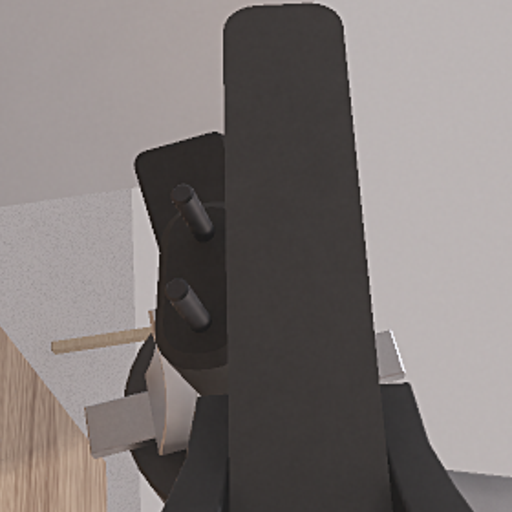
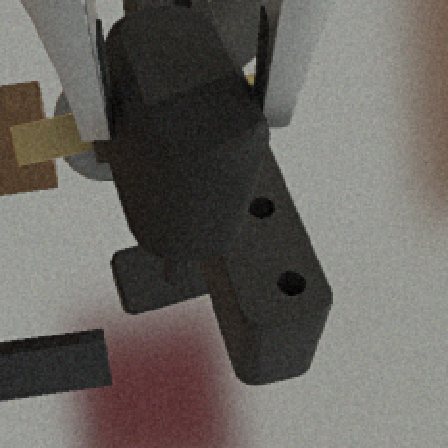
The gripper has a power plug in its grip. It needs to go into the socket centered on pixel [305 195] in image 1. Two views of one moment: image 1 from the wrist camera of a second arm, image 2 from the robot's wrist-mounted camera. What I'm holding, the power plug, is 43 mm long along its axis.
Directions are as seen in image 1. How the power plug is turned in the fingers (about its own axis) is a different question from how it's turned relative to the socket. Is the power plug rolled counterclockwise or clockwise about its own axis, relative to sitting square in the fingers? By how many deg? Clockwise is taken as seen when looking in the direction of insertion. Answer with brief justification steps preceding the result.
Across its leading end, its midline runs from (167, 240) to (190, 238)
Square in the fingers, that would run from (167, 243) to (190, 236)
So it's rolled about 14° counterclockwise
Answer: Counterclockwise, 14°

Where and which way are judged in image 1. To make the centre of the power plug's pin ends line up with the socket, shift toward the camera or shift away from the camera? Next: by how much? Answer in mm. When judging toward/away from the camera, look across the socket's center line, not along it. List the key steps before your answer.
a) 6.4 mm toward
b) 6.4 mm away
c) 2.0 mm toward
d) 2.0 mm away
Leading end at (178, 239), socket at (305, 195)
Gap along the axis ≈ 4.8 mm
Pushed straight in, it lands at (174, 226)
Its miss has a component of 10.1 px toward the camera
Scale that way ≈ 4.94 px/mm
Offset = 10.1 / 4.94 = 2.0 mm
Answer: d

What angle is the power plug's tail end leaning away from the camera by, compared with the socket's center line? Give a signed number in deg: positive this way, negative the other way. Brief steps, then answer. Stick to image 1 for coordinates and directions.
Leading end at (178, 239)
30 mm back along its center line: (219, 302)
If it were straight, that would be at (199, 306)
The difference has a component of 0.6 px away from the camera
At about 4.39 px/mm, that's 0.6 / 4.39 = 0.1 mm
Its tail end leans asin(0.1 / 30) = 0° that way
Answer: 0

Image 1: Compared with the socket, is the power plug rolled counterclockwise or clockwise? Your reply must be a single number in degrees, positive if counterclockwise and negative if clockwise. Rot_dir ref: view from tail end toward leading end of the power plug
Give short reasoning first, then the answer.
Across its leading end, its midline runs from (167, 240) to (190, 238)
Matched to the socket, that would run from (167, 241) to (190, 238)
So it's rolled about 2° counterclockwise
Answer: 2
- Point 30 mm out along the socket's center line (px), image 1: (308, 269)
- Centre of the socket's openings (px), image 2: (276, 244)
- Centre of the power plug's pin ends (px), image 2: (159, 237)
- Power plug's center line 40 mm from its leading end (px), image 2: (183, 89)
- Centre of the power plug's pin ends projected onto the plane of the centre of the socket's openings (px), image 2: (160, 250)
